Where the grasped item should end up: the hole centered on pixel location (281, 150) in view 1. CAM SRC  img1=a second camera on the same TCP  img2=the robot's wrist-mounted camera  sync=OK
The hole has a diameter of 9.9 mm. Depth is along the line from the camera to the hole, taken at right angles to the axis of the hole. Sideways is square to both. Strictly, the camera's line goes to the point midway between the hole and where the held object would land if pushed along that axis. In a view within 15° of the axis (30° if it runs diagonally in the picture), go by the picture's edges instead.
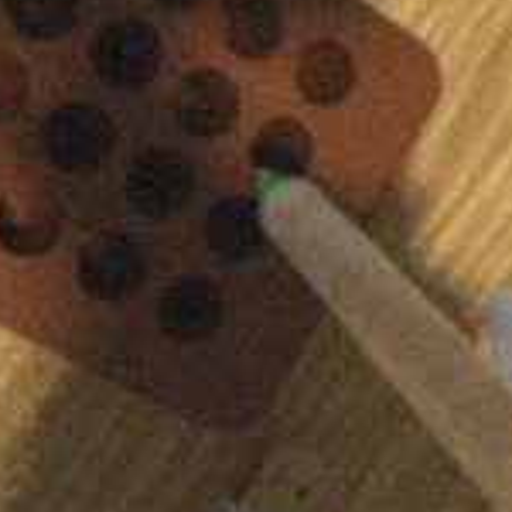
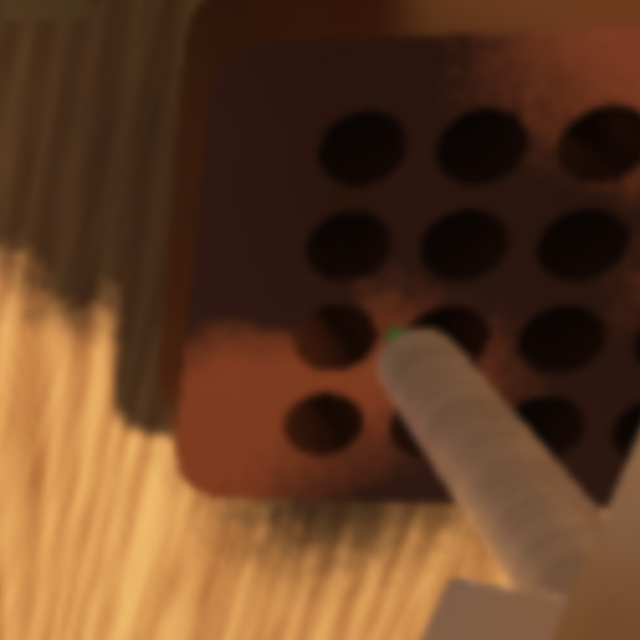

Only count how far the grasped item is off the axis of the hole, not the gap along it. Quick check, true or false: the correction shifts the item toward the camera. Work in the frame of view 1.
False
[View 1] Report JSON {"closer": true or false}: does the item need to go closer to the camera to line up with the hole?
{"closer": false}
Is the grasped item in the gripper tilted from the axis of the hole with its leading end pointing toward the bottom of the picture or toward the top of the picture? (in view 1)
Up
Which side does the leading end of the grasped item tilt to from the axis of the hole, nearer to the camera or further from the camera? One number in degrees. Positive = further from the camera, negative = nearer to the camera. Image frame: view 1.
1.3
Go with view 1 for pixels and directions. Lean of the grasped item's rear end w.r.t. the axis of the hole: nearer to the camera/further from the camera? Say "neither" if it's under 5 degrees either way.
neither
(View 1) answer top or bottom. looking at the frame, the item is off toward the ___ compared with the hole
bottom
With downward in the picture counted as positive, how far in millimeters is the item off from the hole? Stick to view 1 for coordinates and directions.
+3.6 mm
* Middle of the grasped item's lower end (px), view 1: (258, 171)
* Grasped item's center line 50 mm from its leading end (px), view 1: (383, 311)
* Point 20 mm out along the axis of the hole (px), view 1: (336, 159)
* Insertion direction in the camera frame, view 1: [-0.49, -0.09, 0.87]
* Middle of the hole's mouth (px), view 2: (335, 338)
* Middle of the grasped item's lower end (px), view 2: (392, 330)
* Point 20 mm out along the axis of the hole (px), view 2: (367, 417)
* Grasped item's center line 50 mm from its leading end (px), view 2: (488, 459)
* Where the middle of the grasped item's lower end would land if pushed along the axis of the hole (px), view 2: (378, 301)
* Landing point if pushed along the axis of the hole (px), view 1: (238, 167)
